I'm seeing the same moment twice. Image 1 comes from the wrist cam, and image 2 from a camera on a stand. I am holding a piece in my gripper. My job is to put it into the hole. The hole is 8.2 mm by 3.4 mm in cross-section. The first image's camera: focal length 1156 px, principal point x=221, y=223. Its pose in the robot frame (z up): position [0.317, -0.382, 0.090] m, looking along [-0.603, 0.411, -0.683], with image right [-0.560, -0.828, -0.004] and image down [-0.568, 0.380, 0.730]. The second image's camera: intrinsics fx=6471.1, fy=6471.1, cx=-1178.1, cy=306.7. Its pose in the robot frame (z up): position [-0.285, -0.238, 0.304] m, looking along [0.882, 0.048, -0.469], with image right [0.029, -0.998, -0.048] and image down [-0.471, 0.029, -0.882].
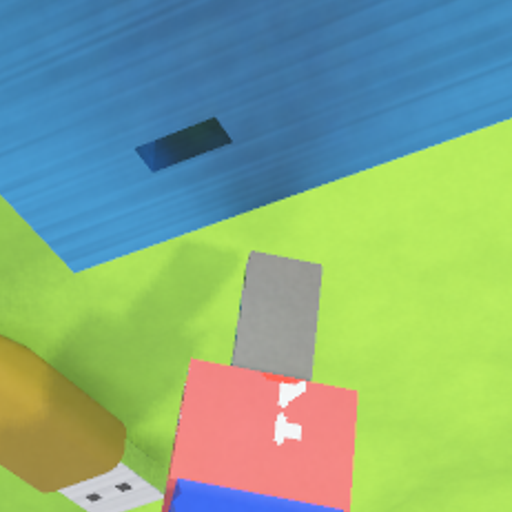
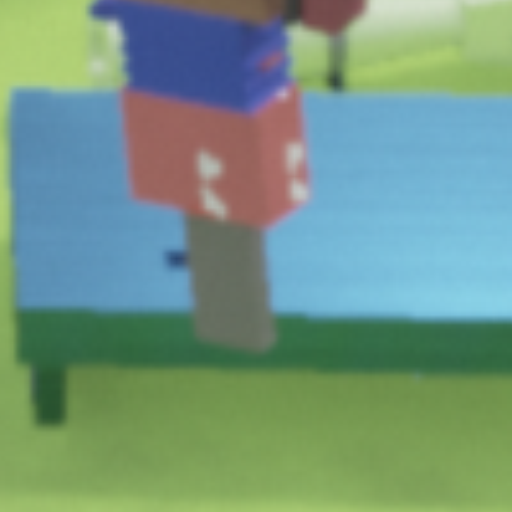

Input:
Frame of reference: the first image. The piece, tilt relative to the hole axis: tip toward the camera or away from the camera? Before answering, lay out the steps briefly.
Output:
Tip at x=284, y=264
20 mm back along its center line: x=261, y=446
If it were straight, that would be at x=292, y=440
The difference has a component of 7.3 px away from the camera
At about 6.35 px/mm, that's 7.3 / 6.35 = 1.1 mm
Its tail end leans asin(1.1 / 20) = 3° that way, so its tip points toward the camera
=> Toward
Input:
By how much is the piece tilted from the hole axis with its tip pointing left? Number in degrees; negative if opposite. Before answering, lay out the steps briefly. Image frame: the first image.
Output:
Tip at x=284, y=264
20 mm back along its center line: x=261, y=446
If it were straight, that would be at x=292, y=440
The difference has a component of 30.3 px left
At about 11.65 px/mm, that's 30.3 / 11.65 = 2.6 mm
Its tail end leans asin(2.6 / 20) = 7° that way, so its tip points right
=> -7
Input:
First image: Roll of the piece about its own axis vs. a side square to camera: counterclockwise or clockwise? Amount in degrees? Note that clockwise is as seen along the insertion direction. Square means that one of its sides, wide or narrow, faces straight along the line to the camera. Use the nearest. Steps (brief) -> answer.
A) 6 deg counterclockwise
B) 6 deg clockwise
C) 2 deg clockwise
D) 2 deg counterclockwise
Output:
Across its tip, its midline runs from x=248, y=257 to x=320, y=271
Square to the camera, that would run from x=247, y=259 to x=321, y=268
So it's rolled about 6° clockwise
=> B
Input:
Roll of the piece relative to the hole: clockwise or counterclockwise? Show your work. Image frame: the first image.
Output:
Across its tip, its midline runs from x=248, y=257 to x=320, y=271
Matched to the hole, that would run from x=251, y=271 to x=318, y=257
So it's rolled about 36° clockwise
=> Clockwise
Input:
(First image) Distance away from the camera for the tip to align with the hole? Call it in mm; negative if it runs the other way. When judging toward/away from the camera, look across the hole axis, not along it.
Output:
-15.0
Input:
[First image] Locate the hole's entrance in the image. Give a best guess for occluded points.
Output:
x=183, y=145
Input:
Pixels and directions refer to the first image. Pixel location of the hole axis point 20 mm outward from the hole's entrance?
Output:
x=176, y=323
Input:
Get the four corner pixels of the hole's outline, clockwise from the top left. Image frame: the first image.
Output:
x=133, y=148, x=215, y=116, x=233, y=142, x=152, y=172
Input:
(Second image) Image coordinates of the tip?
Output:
x=235, y=340
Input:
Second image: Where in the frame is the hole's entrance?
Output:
x=209, y=260
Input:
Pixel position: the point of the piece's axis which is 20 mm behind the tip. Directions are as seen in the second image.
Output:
x=215, y=147
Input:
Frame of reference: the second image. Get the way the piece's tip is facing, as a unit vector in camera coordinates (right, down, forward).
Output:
[0.19, 0.88, 0.44]
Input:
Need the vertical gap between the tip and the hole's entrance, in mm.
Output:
0.9 mm
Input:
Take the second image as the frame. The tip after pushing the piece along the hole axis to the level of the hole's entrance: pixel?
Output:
x=235, y=349
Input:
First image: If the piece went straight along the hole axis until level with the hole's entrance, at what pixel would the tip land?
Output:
x=284, y=257
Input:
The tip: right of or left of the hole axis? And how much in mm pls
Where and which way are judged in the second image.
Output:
Right, 2.8 mm
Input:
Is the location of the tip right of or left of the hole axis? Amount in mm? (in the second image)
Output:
Right, 2.8 mm
